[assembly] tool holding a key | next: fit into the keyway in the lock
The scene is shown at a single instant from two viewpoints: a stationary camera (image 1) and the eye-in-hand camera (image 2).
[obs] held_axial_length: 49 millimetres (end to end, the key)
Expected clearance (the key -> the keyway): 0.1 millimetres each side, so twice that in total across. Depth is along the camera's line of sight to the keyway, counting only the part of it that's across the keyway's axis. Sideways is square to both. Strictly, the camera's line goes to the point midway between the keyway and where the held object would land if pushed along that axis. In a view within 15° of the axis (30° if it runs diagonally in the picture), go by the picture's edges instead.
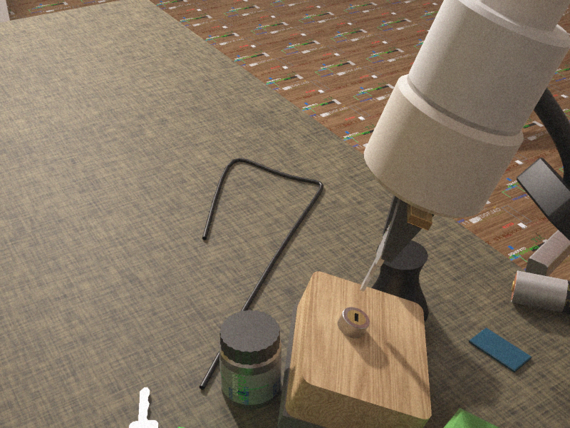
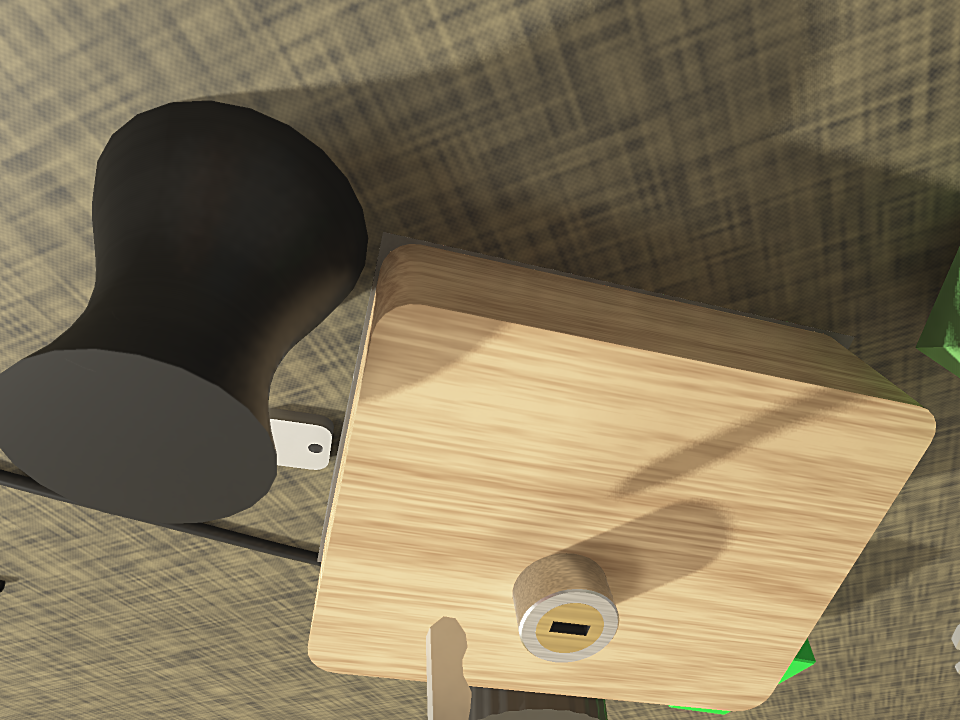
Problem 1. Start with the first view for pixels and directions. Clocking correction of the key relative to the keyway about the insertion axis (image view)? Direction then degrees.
CCW 5 deg
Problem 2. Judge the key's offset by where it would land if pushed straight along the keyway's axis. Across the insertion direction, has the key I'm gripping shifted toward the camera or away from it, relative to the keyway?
It has shifted away from the camera.
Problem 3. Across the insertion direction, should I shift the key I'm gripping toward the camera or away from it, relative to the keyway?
I should shift it toward the camera.
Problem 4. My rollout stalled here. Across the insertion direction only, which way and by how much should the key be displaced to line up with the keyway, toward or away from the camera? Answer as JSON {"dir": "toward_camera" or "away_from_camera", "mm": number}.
{"dir": "toward_camera", "mm": 24.7}
